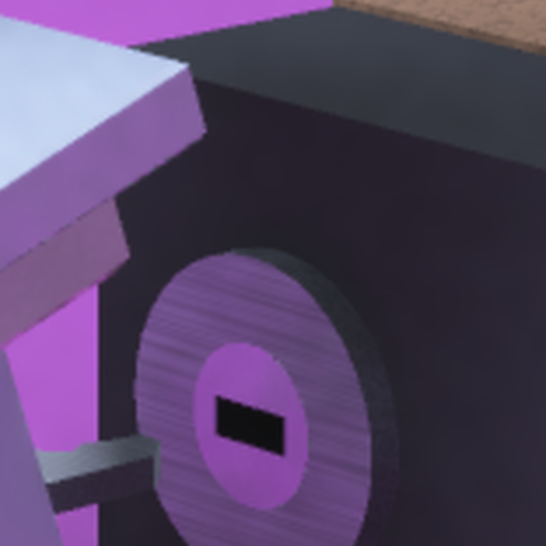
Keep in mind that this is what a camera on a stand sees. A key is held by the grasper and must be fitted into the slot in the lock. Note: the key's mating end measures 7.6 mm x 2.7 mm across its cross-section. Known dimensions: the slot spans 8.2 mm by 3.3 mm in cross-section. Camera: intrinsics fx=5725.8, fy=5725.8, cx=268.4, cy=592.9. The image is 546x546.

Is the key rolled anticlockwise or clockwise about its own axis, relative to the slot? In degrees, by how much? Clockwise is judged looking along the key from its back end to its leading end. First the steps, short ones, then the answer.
Across its leading end, its midline runs from (151, 470) to (151, 437)
Matched to the slot, that would run from (151, 470) to (151, 437)
So it's rolled about 0°
=> 0°
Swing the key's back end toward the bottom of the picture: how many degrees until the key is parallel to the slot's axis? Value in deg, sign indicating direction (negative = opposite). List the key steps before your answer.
Leading end at (151, 453)
10 mm back along its center line: (54, 478)
If it were straight, that would be at (55, 478)
The difference has a component of 0.1 px toward the bottom of the picture
At about 12.93 px/mm, that's 0.1 / 12.93 = 0.0 mm
Its back end leans asin(0.0 / 10) = 0° that way
=> 0
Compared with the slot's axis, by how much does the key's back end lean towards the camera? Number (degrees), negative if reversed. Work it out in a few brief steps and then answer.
Leading end at (151, 453)
10 mm back along its center line: (54, 478)
If it were straight, that would be at (55, 478)
The difference has a component of 0.3 px further from the camera
At about 8.07 px/mm, that's 0.3 / 8.07 = 0.0 mm
Its back end leans asin(0.0 / 10) = 0° that way
=> 0
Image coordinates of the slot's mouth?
(250, 426)
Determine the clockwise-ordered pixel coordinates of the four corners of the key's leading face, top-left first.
(141, 434), (161, 440), (160, 473), (141, 466)
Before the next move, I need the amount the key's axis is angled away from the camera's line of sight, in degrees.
51°
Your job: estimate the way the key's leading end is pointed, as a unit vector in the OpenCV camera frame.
[0.73, -0.21, 0.65]
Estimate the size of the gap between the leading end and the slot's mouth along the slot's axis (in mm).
10.6 mm
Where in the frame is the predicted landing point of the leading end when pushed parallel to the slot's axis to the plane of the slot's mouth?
(250, 428)
